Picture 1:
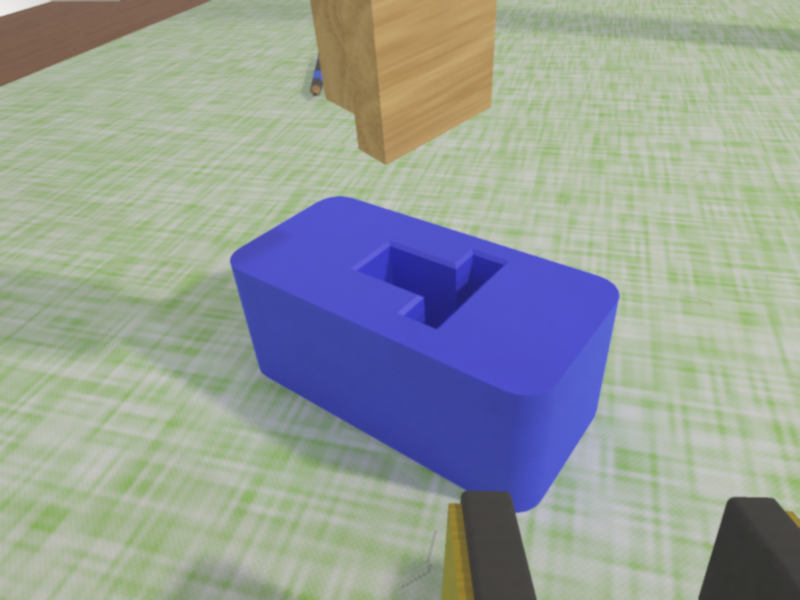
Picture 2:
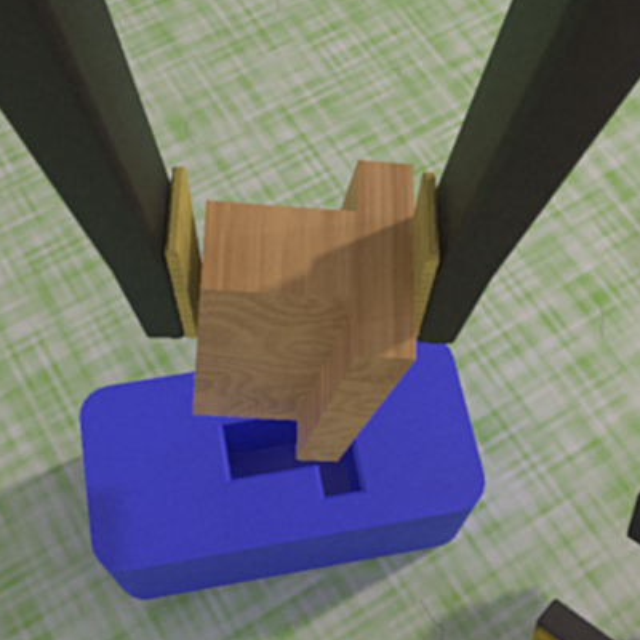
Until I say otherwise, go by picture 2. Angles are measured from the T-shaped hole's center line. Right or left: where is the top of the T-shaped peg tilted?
right

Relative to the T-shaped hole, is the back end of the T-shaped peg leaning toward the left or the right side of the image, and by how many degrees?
Toward the right side, 6 degrees

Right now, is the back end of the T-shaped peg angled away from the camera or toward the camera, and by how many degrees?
Toward the camera, 6 degrees

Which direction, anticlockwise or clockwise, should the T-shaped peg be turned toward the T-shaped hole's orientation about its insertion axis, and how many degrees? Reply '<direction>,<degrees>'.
anticlockwise,11

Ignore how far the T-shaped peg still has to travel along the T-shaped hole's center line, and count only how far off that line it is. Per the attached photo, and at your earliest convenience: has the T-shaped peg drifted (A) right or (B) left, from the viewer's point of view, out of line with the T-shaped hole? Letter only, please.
B

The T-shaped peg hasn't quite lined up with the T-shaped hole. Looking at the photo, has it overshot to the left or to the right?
It has overshot to the left.

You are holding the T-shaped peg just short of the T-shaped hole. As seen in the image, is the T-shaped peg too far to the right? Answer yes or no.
No

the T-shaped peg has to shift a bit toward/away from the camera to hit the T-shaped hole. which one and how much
away, 1.8 mm

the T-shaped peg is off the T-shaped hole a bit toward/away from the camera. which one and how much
toward, 1.8 mm
